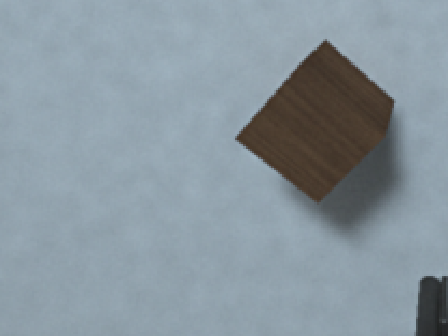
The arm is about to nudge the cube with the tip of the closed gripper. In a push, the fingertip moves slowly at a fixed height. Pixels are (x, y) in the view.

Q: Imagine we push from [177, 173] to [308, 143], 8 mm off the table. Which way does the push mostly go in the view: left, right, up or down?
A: right

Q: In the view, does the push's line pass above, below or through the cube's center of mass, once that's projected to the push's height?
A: Below it

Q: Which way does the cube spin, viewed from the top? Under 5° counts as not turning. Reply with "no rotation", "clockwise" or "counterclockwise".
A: counterclockwise
